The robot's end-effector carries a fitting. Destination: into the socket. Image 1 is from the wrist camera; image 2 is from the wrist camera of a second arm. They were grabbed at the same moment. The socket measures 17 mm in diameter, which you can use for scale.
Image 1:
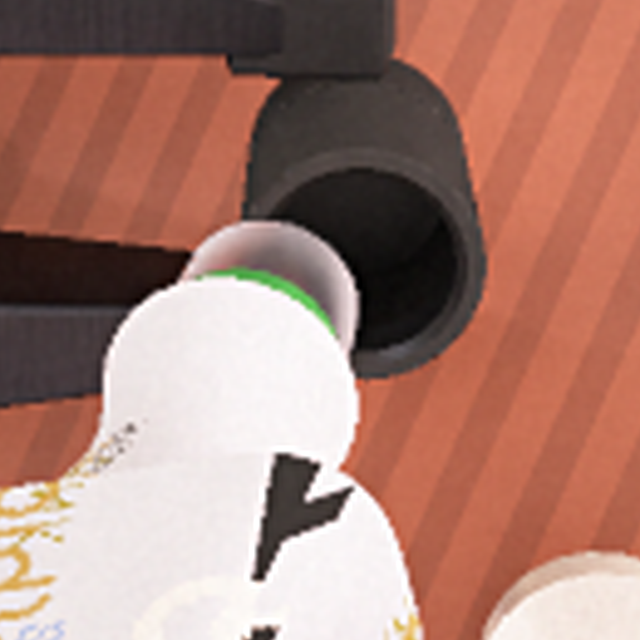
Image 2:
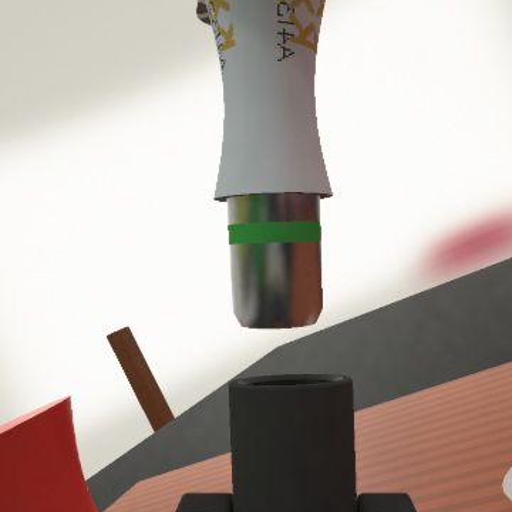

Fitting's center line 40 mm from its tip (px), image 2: (268, 67)
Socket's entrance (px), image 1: (360, 268)
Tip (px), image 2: (278, 323)
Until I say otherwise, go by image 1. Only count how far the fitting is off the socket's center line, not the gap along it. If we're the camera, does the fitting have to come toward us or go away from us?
away from us
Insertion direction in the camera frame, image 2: [0.04, 1.00, 0.02]
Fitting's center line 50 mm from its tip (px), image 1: (137, 610)
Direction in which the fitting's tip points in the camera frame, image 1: [0.25, -0.29, 0.92]
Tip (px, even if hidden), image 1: (272, 294)
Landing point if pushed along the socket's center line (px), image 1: (276, 251)
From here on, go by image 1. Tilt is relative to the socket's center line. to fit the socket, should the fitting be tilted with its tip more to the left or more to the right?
left
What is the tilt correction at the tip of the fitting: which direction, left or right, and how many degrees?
Left, 8°
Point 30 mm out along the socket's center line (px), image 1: (365, 418)
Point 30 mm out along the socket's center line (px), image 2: (284, 210)
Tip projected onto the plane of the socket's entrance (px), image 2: (280, 384)
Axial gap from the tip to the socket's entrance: 10.1 mm
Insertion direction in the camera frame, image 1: [0.12, -0.30, 0.95]
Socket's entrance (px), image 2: (290, 379)
